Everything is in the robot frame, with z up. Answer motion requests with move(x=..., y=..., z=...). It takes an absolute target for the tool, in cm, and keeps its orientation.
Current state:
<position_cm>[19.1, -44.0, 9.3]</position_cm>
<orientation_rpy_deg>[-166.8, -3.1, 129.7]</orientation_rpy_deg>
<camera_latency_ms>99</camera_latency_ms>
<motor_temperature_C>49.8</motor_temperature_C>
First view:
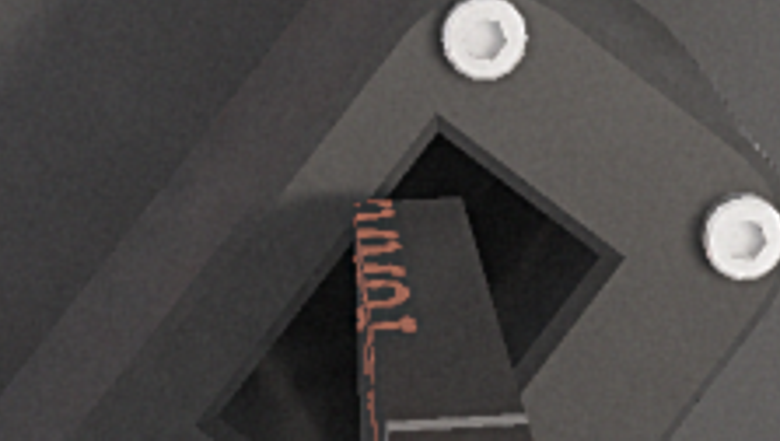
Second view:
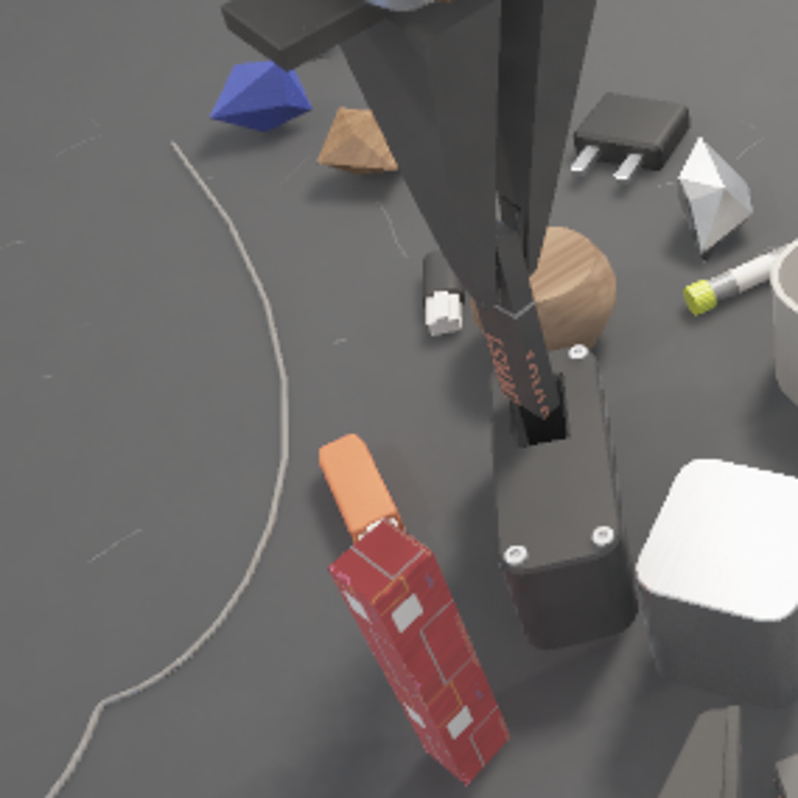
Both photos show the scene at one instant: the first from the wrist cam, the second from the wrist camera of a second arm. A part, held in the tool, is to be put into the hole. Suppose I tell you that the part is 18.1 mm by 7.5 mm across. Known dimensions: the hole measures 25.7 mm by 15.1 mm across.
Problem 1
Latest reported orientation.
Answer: [-166.8, -3.1, 129.7]
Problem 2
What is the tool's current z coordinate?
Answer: 9.3 cm
